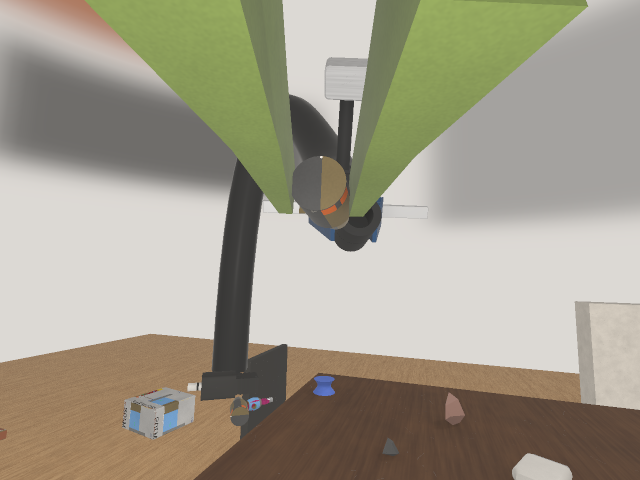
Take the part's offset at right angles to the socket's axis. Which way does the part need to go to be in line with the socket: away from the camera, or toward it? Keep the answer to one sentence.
It needs to go away from the camera.
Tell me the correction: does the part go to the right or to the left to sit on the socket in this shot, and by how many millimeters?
To the right, 10.5 millimeters
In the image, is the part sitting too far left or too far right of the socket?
Left
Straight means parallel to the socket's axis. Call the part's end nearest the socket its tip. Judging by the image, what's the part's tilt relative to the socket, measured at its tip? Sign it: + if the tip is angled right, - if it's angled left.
11.0°
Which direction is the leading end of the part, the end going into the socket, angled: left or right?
right
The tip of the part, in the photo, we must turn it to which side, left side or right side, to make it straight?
left
